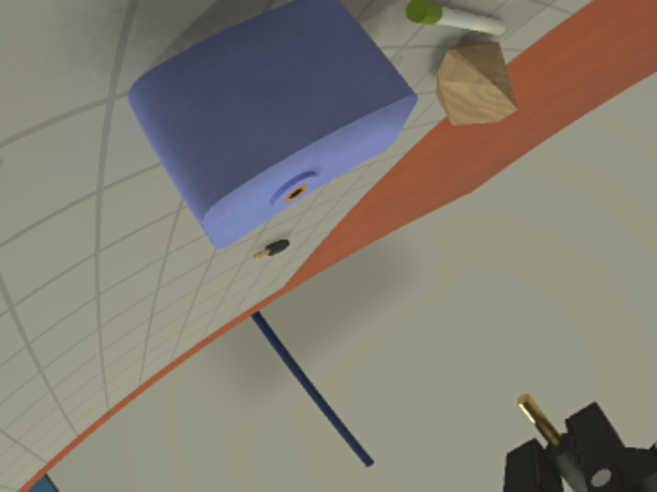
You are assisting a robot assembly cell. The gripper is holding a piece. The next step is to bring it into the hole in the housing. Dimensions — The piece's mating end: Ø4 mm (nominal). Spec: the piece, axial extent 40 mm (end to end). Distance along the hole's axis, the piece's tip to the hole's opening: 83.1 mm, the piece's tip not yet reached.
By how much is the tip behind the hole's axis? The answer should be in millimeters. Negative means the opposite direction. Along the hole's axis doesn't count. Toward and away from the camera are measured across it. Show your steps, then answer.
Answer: Tip at (522, 397), hole at (295, 193)
Gap along the axis ≈ 83.1 mm
Pushed straight in, it lands at (332, 127)
Its miss has a component of 32.0 px toward the viewer
Scale that way ≈ 1.14 px/mm
Offset = 32.0 / 1.14 = 28.1 mm
Answer: -28.1

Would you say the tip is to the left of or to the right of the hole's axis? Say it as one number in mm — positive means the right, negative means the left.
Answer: 18.2

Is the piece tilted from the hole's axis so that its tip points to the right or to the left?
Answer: Left

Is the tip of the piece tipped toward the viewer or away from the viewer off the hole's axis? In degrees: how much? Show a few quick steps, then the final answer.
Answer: Tip at (522, 397)
30 mm back along its center line: (580, 473)
If it were straight, that would be at (577, 481)
The difference has a component of 4.5 px away from the viewer
At about 1.84 px/mm, that's 4.5 / 1.84 = 2.4 mm
Its tail end leans asin(2.4 / 30) = 5° that way, so its tip points toward the viewer
Answer: Toward, 5 deg
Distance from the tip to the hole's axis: 33.3 mm
